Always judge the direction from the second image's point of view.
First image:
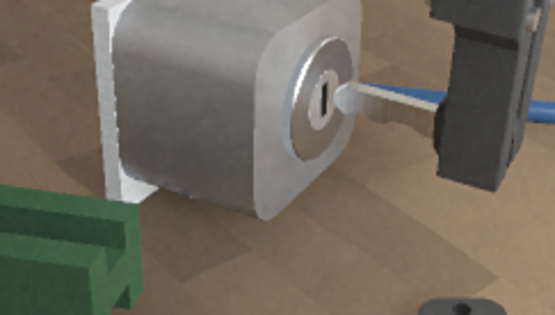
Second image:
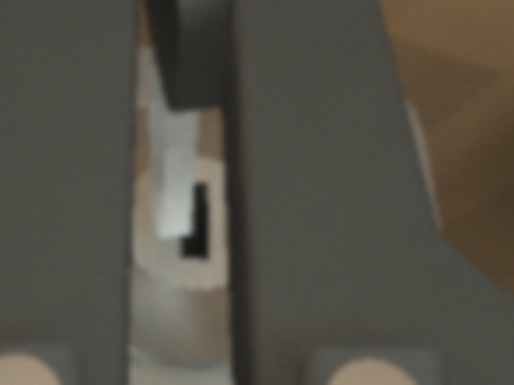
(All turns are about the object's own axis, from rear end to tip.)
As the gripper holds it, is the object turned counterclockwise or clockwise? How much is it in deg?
10.5 degrees counterclockwise
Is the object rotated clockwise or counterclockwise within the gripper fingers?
Counterclockwise
